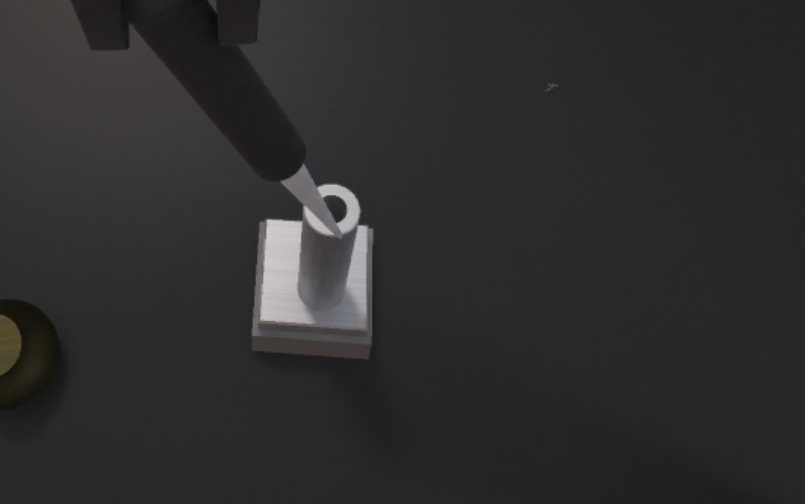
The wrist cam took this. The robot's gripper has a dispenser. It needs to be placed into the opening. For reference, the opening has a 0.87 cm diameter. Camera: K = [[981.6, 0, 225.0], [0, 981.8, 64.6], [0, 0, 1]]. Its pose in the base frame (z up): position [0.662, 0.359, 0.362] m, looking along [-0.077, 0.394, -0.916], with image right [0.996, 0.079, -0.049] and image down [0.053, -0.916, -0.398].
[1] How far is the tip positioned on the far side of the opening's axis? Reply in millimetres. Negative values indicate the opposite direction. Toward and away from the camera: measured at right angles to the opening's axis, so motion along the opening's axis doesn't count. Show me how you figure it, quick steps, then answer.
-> Tip at (339, 235), opening at (332, 209)
Gap along the axis ≈ 10.9 mm
Pushed straight in, it lands at (337, 250)
Its miss has a component of 39.7 px toward the camera
Scale that way ≈ 3.34 px/mm
Offset = 39.7 / 3.34 = 11.9 mm
Final answer: -11.9
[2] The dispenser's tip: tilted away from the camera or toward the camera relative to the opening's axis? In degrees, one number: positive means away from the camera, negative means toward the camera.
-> 5
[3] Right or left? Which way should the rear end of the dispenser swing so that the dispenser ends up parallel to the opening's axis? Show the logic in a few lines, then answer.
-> Tip at (339, 235)
50 mm back along its center line: (285, 164)
If it were straight, that would be at (353, 153)
The difference has a component of 65.8 px left
At about 4.46 px/mm, that's 65.8 / 4.46 = 14.8 mm
Its rear end leans asin(14.8 / 50) = 17° that way, so its tip points right
Final answer: Right
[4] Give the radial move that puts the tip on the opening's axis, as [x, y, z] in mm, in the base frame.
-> [-1.9, 12.1, -1.7]
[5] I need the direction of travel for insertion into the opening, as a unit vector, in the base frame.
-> [0.00, -0.14, -0.99]
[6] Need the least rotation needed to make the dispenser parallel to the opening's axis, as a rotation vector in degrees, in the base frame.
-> [-3, 17, -2]
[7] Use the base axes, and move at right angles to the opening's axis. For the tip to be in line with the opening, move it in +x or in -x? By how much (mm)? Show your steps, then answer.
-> Move right ≈ -3.3 mm, along [0.99, -0.11, 0.02]
Move away from the camera ≈ 11.9 mm, along [0.11, 0.98, -0.13]
x: -3.3 × 0.99 + 11.9 × 0.11 = -2.0 mm
Final answer: -x, 2.0 mm
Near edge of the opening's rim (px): (329, 223)
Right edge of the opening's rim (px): (347, 211)
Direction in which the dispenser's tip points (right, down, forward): [0.34, 0.47, 0.82]
